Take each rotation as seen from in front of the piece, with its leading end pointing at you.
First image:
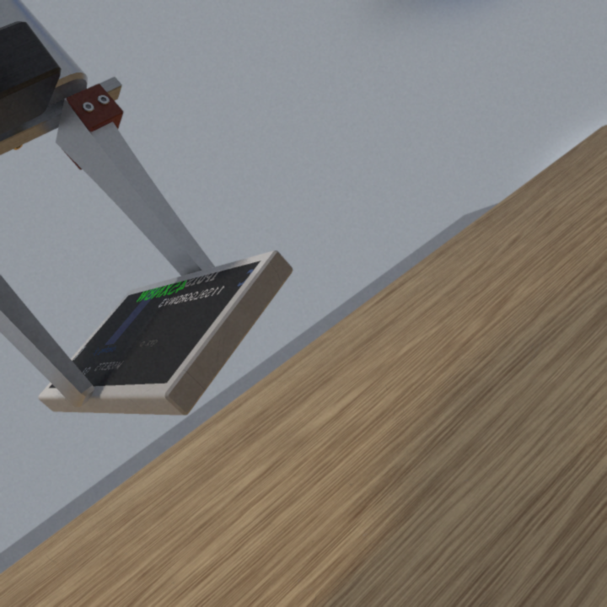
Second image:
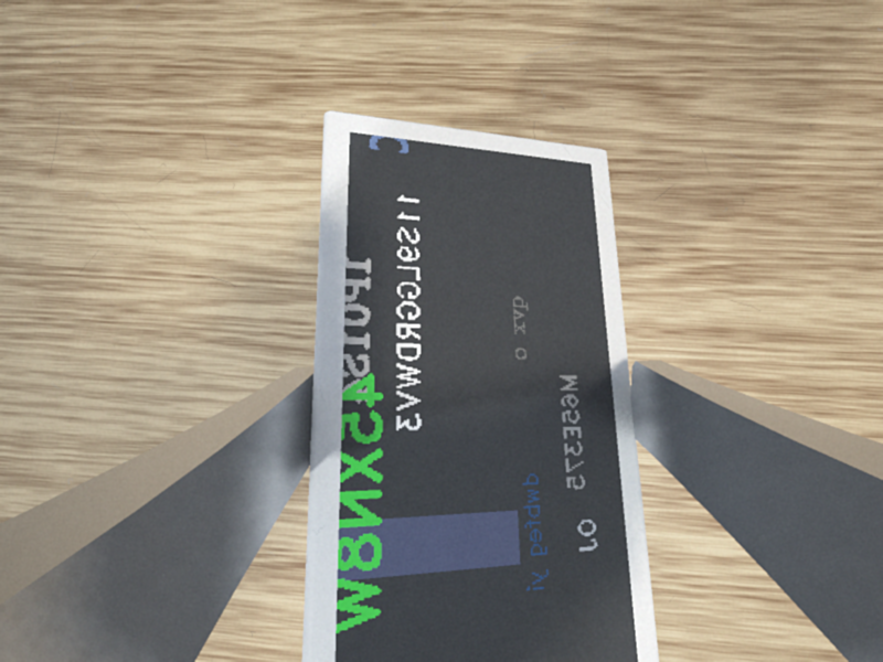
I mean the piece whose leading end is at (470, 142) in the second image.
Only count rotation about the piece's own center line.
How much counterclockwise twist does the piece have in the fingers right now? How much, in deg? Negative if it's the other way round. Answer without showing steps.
14.5
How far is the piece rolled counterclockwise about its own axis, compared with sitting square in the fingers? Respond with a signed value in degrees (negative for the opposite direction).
14.5
